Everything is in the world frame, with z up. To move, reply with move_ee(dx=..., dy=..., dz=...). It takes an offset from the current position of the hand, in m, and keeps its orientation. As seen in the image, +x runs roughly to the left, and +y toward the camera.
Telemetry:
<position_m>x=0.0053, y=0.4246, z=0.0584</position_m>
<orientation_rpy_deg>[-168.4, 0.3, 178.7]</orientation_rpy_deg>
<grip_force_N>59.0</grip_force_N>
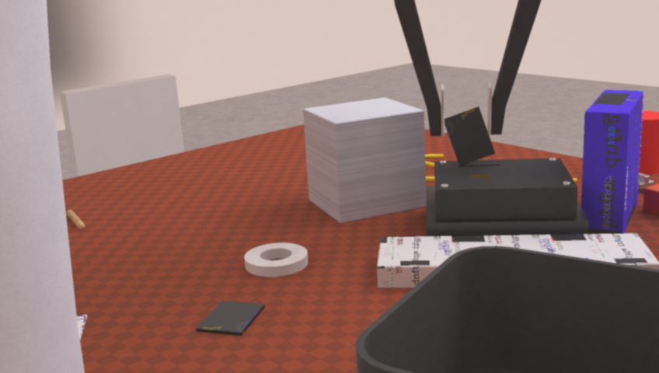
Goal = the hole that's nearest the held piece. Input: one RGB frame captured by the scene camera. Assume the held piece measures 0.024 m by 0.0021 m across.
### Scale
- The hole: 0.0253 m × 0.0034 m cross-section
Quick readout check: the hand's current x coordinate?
0.0053 m
